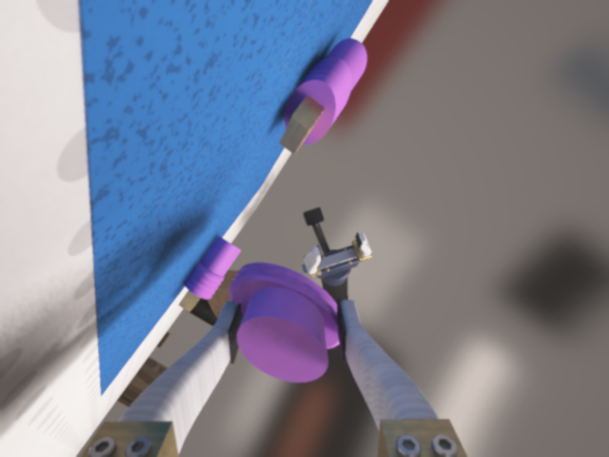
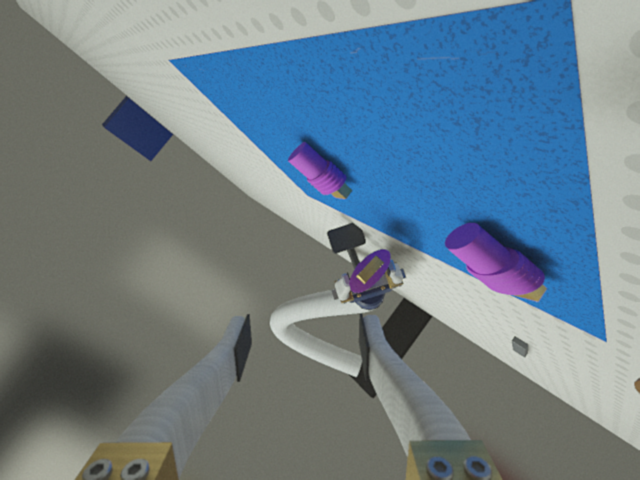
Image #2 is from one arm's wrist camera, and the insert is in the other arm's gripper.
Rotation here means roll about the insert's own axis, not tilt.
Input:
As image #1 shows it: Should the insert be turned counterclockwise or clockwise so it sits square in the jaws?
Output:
Counterclockwise
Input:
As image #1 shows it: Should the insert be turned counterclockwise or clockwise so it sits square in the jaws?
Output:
Counterclockwise
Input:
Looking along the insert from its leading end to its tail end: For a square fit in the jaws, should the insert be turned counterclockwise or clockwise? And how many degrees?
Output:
Clockwise, 29.6°
